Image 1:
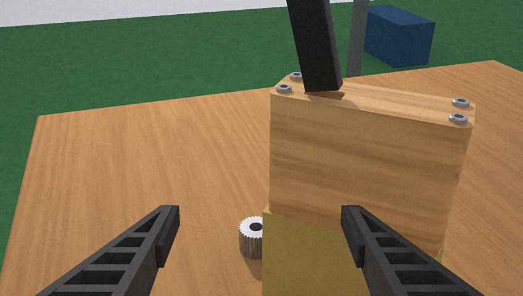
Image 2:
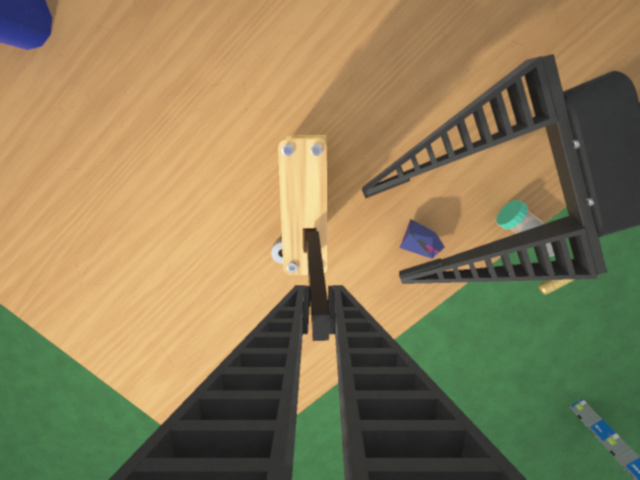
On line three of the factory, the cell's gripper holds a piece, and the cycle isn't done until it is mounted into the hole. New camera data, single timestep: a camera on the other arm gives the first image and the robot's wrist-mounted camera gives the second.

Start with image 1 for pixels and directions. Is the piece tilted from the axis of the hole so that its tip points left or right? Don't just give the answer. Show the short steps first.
Tip at (324, 87)
30 mm back along its center line: (310, 14)
If it were straight, that would be at (329, 12)
The difference has a component of 19.4 px left
At about 2.69 px/mm, that's 19.4 / 2.69 = 7.2 mm
Its rear end leans asin(7.2 / 30) = 14° that way, so its tip points right
Answer: right
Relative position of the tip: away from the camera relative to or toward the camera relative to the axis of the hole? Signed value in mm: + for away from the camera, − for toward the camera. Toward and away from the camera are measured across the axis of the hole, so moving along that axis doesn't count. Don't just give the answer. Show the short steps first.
Image 1: tip at (324, 87), hole at (325, 93)
Image 2: tip at (312, 242), hole at (310, 240)
Let g be the gap along the axis, d the offset away from image 1's camera, and s the offset to the right in image 1
s ≈ -0.5 mm
In image 1 it looks 2.2 mm out along the axis: 0.92 g + 0.39 d = 2.2
In image 2 it looks 1.7 mm across the axis (right is positive): -0.93 d - 0.37 s = 1.7
Solving: g = 3.1 mm, d = -1.6 mm
Answer: -1.6
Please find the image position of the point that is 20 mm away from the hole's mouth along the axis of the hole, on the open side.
(328, 45)
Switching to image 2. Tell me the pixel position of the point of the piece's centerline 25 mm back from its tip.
(315, 266)
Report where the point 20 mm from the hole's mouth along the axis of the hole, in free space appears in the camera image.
(309, 251)
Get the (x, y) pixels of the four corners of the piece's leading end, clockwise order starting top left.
(306, 231), (318, 231), (318, 252), (306, 252)
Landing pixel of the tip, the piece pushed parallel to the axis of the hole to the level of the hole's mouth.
(312, 240)
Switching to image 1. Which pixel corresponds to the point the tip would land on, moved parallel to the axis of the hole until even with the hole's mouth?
(323, 94)
